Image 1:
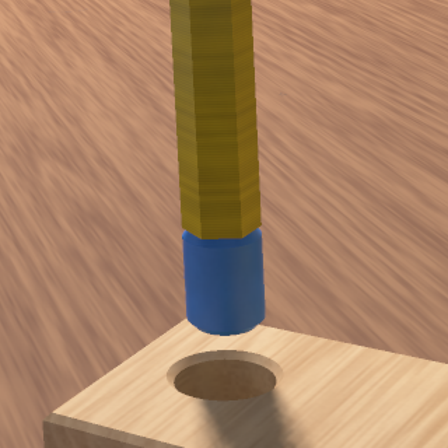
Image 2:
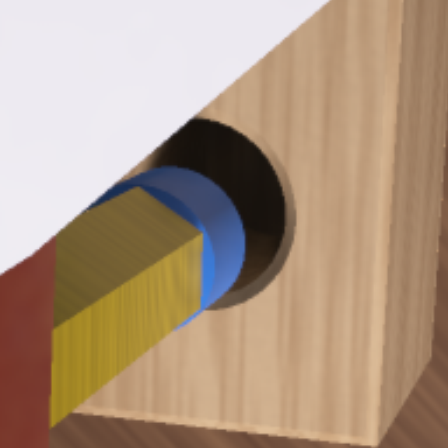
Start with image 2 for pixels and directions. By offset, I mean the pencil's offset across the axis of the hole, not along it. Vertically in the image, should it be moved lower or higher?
Higher
